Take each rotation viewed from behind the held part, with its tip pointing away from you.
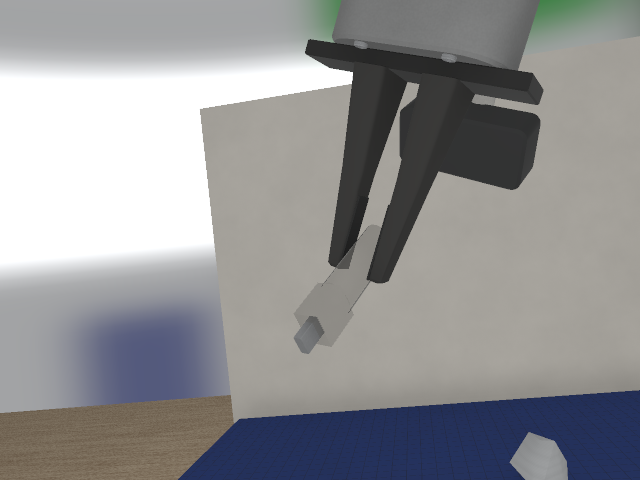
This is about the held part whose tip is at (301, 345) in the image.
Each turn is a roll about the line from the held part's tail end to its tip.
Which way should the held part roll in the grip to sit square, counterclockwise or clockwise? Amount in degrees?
counterclockwise, 17°
